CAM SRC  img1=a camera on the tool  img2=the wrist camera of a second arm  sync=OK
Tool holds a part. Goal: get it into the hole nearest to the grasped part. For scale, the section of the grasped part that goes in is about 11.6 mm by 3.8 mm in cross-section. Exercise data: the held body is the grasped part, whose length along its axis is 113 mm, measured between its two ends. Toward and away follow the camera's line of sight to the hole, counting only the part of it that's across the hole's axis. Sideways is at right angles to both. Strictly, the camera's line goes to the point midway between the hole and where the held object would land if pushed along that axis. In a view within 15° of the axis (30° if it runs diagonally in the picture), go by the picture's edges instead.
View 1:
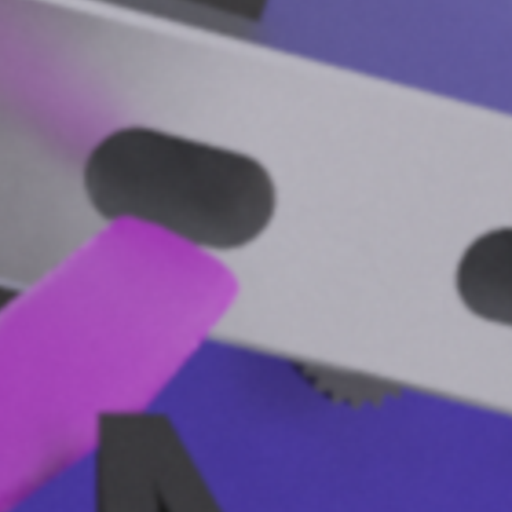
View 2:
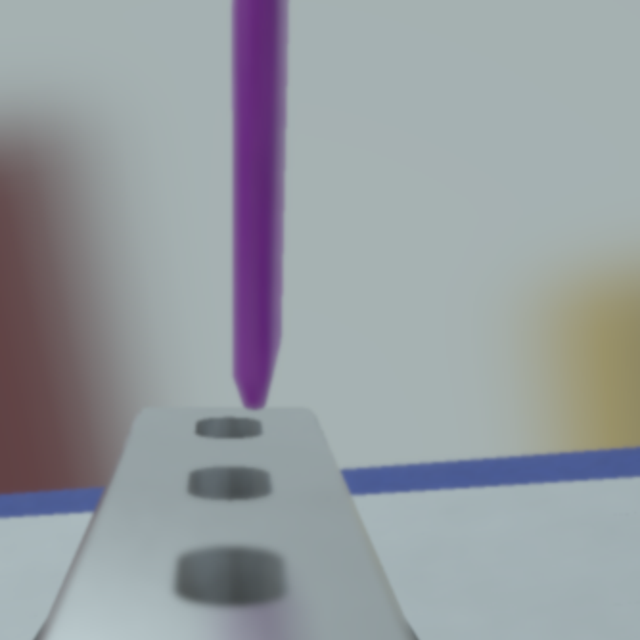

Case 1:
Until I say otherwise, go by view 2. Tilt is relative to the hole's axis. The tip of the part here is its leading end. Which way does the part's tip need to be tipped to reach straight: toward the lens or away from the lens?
Toward the lens, by 20°.
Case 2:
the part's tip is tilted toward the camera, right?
no
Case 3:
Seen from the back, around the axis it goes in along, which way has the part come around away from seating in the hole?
Clockwise
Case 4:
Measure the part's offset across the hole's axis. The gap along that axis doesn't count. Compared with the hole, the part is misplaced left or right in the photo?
Right
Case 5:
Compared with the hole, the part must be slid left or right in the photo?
Left
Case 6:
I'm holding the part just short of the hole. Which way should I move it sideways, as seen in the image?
Left.
